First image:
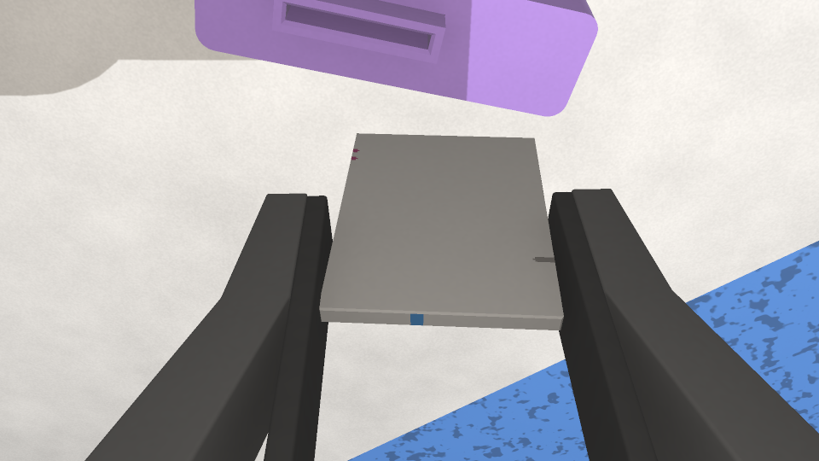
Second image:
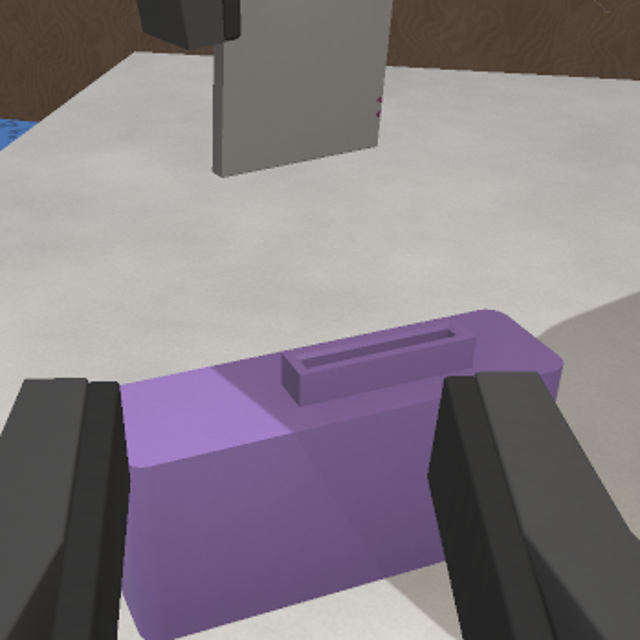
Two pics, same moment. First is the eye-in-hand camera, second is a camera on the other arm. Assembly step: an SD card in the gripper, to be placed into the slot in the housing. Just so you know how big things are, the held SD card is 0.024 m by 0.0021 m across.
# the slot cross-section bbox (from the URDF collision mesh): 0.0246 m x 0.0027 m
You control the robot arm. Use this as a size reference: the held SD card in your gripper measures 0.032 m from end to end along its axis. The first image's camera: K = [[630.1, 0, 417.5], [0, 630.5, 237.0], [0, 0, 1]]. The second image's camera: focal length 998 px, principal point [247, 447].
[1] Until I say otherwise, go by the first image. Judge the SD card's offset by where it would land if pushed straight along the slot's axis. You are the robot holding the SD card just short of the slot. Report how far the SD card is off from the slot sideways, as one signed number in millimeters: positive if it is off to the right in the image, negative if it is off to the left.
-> +14.0 mm

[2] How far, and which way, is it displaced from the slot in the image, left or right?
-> 14.0 mm right

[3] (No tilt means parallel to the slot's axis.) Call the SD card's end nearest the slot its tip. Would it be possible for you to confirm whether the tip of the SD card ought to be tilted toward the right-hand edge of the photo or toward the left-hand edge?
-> It ought to be tilted toward the left-hand edge.

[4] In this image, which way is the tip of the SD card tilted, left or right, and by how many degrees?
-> Right, 3 degrees

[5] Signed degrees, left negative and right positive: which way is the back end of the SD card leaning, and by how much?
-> -3°

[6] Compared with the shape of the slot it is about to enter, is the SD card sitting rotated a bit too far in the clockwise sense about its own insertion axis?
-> No

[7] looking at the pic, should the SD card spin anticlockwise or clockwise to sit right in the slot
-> clockwise

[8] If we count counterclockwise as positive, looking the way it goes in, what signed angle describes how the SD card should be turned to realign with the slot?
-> -12°

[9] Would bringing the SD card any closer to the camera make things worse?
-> No

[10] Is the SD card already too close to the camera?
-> No
